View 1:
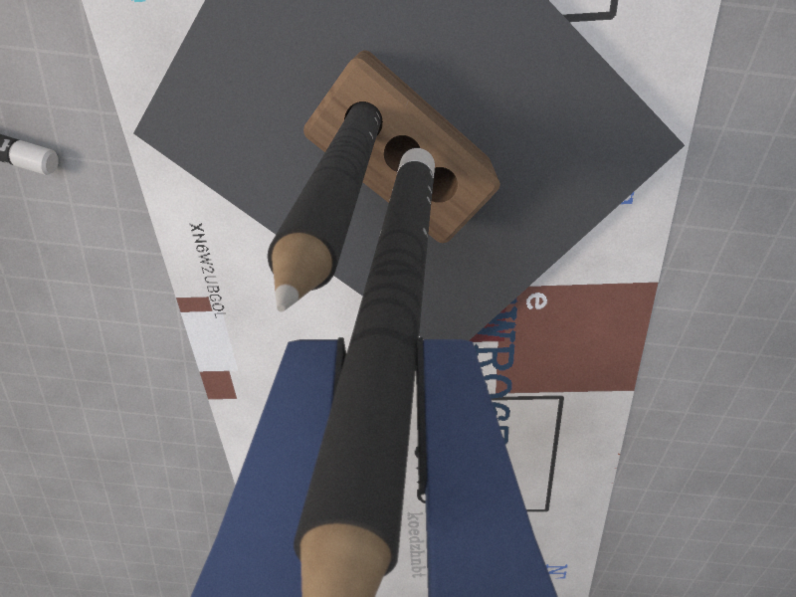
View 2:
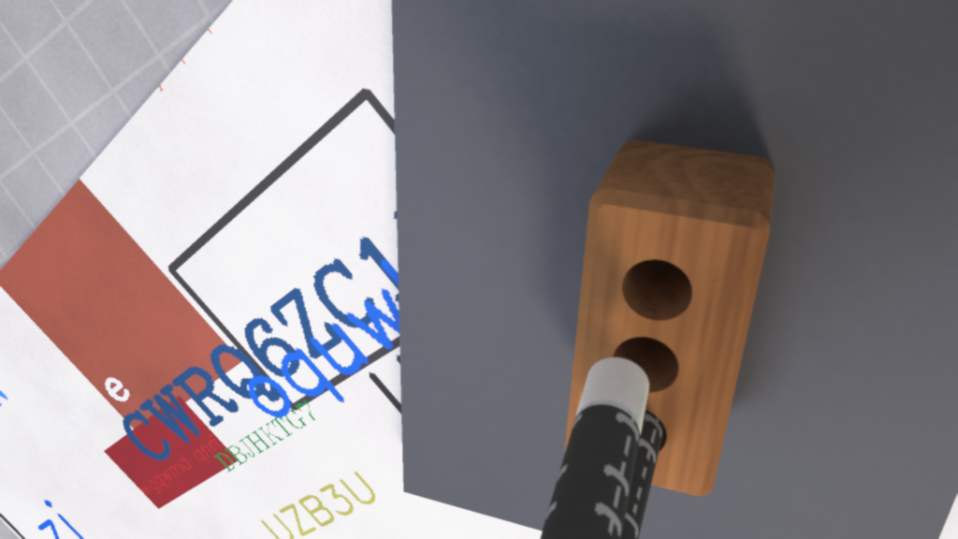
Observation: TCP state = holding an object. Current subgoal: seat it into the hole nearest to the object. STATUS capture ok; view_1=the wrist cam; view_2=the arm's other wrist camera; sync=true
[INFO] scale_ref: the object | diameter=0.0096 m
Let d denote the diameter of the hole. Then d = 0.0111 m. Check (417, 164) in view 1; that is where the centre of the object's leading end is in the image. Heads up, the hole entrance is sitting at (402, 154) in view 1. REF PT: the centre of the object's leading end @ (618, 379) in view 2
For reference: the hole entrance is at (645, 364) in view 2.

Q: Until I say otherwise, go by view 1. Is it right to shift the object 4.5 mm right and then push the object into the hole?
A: No. That move goes the wrong way. Swing the object's back end 3° right, pivoting on its leading end. Move the object 4.5 mm left. Then guide it straight in.
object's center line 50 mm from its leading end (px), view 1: (403, 242)
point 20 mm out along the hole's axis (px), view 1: (400, 174)
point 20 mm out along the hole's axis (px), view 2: (623, 437)
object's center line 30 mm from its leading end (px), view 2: (585, 518)
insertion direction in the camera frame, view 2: [0.34, -0.45, 0.83]
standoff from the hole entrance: 10.5 mm
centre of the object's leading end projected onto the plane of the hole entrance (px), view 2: (630, 344)
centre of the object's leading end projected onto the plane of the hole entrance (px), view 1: (417, 154)
